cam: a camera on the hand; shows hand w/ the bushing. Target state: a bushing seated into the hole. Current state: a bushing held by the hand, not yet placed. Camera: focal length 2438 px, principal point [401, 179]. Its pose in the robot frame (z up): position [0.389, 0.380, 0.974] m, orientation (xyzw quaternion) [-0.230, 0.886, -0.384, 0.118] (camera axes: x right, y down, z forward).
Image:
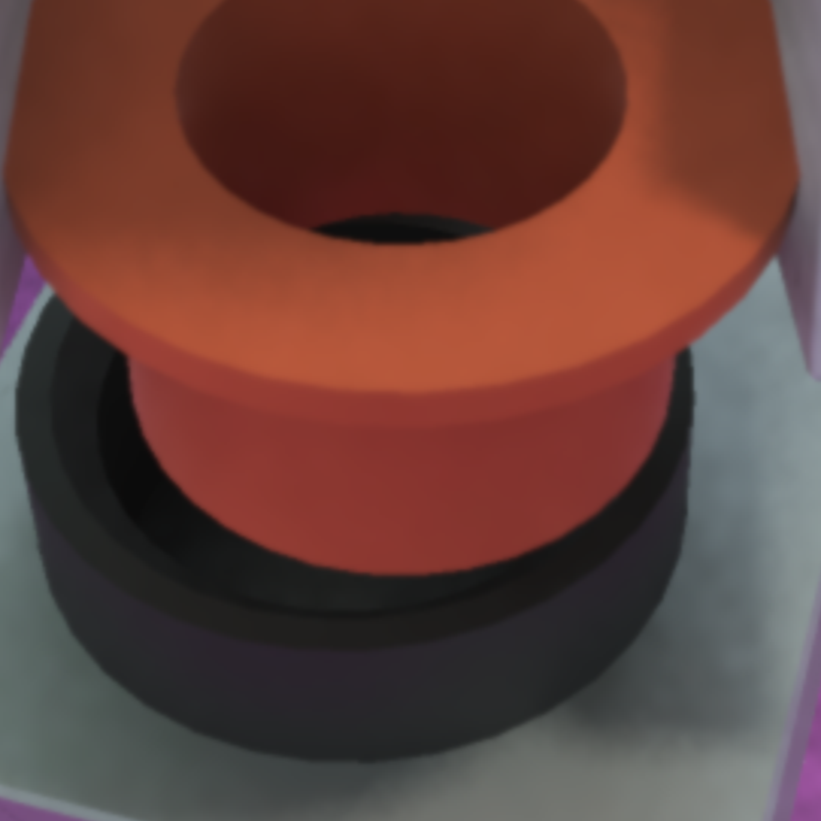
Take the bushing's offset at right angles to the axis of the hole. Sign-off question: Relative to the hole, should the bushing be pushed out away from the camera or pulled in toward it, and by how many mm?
Out away from the camera, 3.1 mm

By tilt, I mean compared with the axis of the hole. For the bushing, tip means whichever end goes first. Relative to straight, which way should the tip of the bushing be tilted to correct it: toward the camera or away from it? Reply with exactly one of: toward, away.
toward

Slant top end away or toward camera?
away

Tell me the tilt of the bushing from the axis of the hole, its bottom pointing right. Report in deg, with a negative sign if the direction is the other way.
-2

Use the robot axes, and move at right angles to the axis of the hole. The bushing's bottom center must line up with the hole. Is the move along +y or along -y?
-y

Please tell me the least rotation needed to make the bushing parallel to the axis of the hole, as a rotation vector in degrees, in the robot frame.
[0, 2, 0]

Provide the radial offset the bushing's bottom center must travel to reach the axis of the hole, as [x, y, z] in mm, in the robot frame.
[3.6, -1.4, 0.0]
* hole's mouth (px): [354, 373]
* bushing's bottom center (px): [401, 355]
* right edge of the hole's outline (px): [615, 358]
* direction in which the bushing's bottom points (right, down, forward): [0.00, 0.72, 0.70]
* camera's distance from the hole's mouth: 11.9 cm
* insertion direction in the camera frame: [0.03, 0.73, 0.68]
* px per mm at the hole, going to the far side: 15.2
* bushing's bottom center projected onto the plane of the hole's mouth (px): [404, 419]
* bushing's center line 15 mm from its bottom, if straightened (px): [389, 111]
